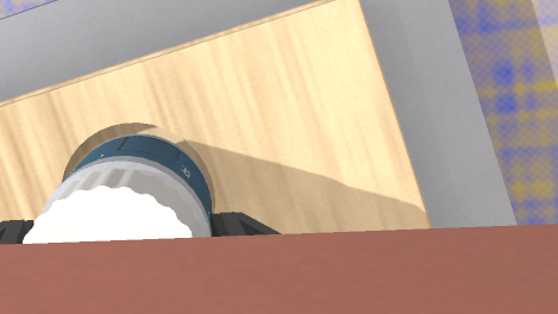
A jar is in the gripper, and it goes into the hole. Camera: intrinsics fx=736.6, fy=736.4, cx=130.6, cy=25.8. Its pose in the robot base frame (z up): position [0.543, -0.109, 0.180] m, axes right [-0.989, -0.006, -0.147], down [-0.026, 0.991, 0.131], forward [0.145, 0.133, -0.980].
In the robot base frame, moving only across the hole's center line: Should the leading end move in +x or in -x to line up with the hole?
+x
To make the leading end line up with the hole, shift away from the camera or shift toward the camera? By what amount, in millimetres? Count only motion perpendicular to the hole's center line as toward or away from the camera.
away, 1 mm
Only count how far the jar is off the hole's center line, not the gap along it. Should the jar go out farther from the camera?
Yes
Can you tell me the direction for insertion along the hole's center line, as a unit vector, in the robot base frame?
[0.00, 0.00, -1.00]
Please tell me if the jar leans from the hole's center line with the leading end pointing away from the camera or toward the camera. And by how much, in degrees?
away, 8°
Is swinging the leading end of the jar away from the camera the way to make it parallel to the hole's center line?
no
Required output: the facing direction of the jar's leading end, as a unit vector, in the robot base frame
[0.04, 0.12, -0.99]
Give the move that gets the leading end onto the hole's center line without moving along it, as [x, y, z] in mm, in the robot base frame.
[1.3, 0.9, 0.0]
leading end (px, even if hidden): [140, 203]
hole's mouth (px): [136, 198]
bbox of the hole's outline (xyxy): [61, 123, 215, 271]
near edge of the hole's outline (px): [163, 128]
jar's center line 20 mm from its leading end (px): [129, 231]
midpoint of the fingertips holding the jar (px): [122, 232]
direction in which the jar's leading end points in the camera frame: [0.11, -0.01, 0.99]
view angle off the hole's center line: 22°
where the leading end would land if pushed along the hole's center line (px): [143, 194]
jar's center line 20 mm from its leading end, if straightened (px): [124, 246]
